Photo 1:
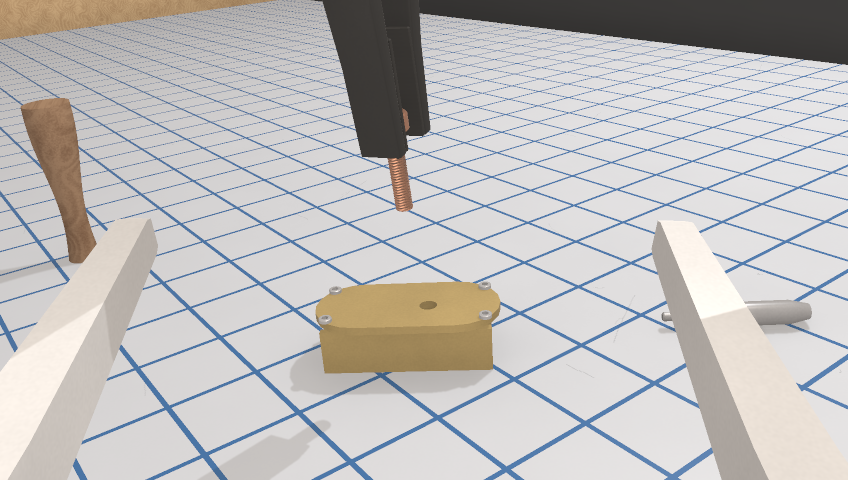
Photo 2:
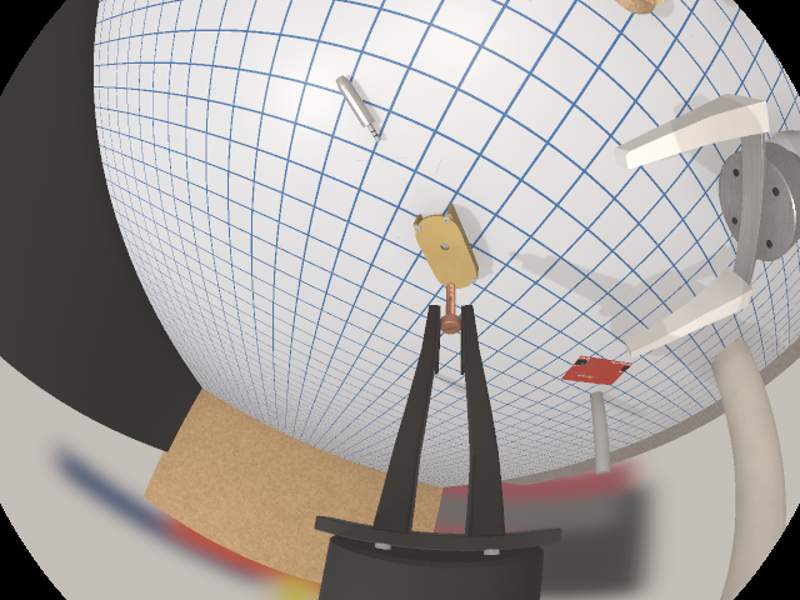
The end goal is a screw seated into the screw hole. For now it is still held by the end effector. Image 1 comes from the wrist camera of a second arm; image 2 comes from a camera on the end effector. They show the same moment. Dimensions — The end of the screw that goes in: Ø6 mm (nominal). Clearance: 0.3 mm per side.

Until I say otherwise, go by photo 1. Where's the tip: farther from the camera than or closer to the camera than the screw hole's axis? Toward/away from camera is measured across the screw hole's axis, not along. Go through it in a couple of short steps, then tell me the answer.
Photo 1: tip at [404, 208], screw hole at [428, 305]
Photo 2: tip at [450, 286], screw hole at [445, 246]
Let g be the gap along the axis, d the offset away from photo 1's camera, and s the offset to the right in photo 1
s ≈ -5.6 mm
In photo 1 it looks 33.1 mm out along the axis: 0.88 g + 0.47 d + 0.01 s = 33.1
In photo 2 it looks 8.6 mm across the axis (right is positive): -0.79 d - 0.61 s = 8.6
Solving: g = 41.2 mm, d = -6.6 mm
Answer: Closer
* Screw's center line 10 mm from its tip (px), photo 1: [400, 181]
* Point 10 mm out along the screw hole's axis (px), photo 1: [426, 280]
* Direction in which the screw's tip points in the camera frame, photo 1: [0.13, 0.87, 0.48]
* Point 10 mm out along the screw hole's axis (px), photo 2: [443, 254]
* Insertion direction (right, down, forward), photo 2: [0.24, -0.69, 0.68]
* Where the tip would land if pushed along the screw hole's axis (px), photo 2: [456, 249]
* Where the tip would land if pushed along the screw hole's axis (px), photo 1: [413, 315]

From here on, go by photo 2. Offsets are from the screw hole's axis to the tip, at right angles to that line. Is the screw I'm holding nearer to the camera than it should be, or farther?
It's farther than it should be.

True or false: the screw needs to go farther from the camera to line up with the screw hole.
False
